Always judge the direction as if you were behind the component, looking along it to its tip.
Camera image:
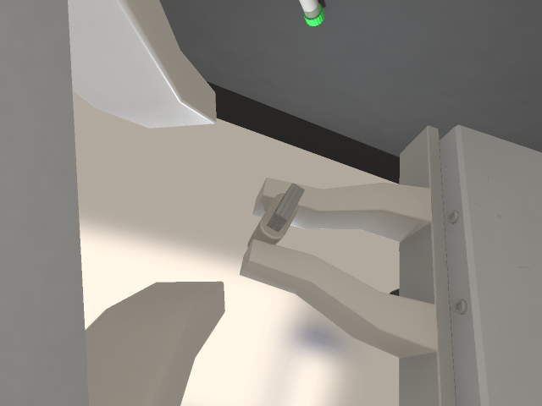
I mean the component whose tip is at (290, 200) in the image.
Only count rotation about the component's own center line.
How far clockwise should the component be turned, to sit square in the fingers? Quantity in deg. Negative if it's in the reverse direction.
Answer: 17

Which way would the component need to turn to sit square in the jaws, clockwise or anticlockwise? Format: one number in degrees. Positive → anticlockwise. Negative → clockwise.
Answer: -17
